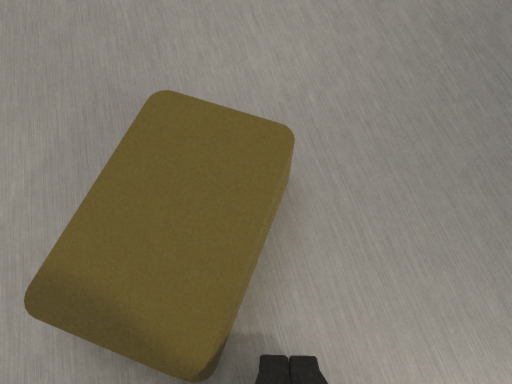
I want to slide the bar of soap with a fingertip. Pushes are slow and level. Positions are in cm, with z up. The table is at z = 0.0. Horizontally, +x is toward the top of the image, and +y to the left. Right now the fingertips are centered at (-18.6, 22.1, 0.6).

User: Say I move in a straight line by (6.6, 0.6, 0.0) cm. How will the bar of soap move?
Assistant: It slides, and turns counterclockwise by about 15° (seen from above).

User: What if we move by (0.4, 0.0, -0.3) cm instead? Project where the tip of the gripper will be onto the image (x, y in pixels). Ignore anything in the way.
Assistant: (286, 362)

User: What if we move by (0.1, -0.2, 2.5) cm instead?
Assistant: (302, 368)
